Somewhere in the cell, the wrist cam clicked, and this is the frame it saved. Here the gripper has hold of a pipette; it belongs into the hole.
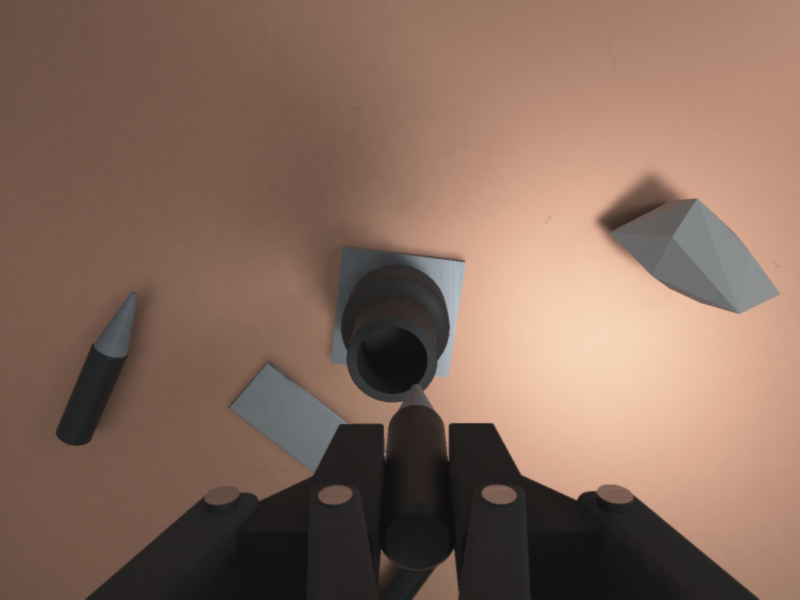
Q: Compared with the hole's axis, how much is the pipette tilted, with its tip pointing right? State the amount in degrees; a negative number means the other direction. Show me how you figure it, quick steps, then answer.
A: Tip at (416, 387)
50 mm back along its center line: (417, 510)
If it were straight, that would be at (417, 510)
The difference has a component of 0.4 px left
At about 6.31 px/mm, that's 0.4 / 6.31 = 0.1 mm
Its tail end leans asin(0.1 / 50) = 0° that way
Answer: 0
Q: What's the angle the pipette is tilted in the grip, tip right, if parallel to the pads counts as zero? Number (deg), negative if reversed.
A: 0
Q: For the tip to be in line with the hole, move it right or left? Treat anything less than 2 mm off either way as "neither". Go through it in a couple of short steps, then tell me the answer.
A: Tip at (416, 387), hole at (392, 360)
Gap along the axis ≈ 10.5 mm
Pushed straight in, it lands at (415, 371)
Its miss has a component of 24.3 px right
Scale that way ≈ 3.92 px/mm
Offset = 24.3 / 3.92 = 6.2 mm
Answer: Left
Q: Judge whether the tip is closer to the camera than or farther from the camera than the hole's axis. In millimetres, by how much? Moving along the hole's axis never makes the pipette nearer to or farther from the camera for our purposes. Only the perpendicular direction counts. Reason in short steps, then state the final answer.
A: Tip at (416, 387), hole at (392, 360)
Gap along the axis ≈ 10.5 mm
Pushed straight in, it lands at (415, 371)
Its miss has a component of 10.0 px farther from the camera
Scale that way ≈ 3.69 px/mm
Offset = 10.0 / 3.69 = 2.7 mm
Answer: Farther, 2.7 mm
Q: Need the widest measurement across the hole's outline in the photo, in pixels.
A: 71 px
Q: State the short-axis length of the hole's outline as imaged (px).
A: 66 px
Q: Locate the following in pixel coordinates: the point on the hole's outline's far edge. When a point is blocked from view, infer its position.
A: (390, 393)
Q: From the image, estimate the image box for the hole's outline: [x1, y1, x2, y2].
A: [356, 326, 427, 393]
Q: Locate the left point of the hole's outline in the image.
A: (356, 359)
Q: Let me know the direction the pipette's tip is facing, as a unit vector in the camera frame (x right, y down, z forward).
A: [0.02, -0.25, 0.97]
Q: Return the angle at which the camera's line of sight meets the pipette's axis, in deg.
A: 23°
